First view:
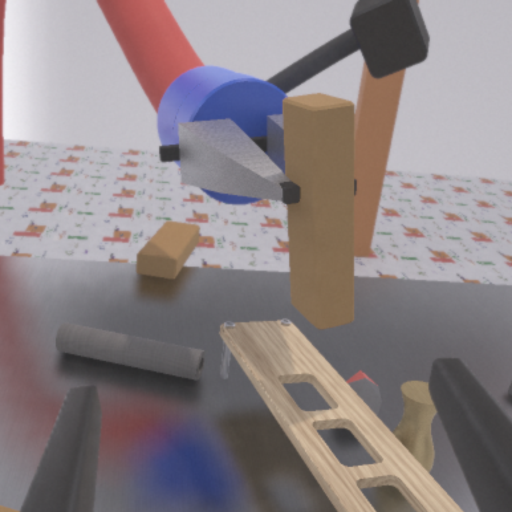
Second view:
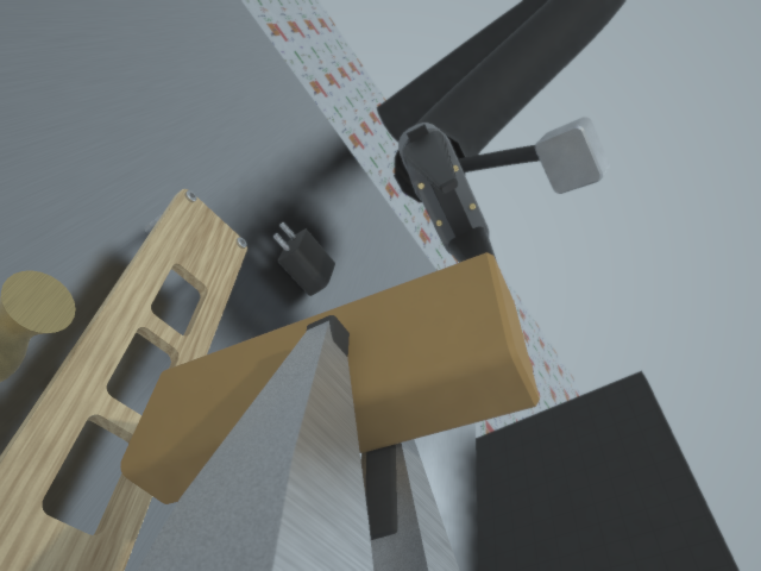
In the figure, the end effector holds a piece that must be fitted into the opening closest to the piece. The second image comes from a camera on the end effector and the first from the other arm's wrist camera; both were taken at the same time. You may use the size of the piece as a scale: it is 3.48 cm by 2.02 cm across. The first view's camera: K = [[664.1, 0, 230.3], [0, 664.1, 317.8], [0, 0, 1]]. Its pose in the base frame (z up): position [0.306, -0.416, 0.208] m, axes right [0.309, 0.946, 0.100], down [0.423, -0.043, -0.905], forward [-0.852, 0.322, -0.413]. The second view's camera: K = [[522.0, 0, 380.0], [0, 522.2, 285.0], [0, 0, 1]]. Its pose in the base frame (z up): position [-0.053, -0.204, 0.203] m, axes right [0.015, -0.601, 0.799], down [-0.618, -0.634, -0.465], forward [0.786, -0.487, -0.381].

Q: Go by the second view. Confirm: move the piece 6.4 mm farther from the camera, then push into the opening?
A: No. Swing the piece's back end 9 degrees up in the image and 5 degrees closer to the camera, pivoting on its leading end. Then make that move, and push it straight in.
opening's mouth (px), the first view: [307, 391]
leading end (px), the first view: [321, 313]
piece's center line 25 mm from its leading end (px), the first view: [320, 266]
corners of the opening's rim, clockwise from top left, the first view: [275, 375], [311, 372], [341, 408], [302, 412]
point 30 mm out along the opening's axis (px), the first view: [316, 339]
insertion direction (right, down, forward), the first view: [-0.10, 0.91, 0.41]
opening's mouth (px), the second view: [96, 471]
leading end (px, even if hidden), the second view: [164, 434]
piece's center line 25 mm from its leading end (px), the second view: [235, 411]
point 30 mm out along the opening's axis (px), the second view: [154, 439]
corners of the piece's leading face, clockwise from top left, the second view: [163, 372], [200, 406], [165, 503], [118, 470]
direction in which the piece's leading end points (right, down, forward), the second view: [-0.90, 0.33, 0.30]
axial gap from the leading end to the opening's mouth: 42.0 mm
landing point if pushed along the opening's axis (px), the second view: [78, 481]
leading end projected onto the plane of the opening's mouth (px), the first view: [309, 385]
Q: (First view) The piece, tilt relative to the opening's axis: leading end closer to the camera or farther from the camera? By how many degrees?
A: 4 degrees farther
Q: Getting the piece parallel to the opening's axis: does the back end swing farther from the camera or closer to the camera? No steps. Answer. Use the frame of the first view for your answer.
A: farther
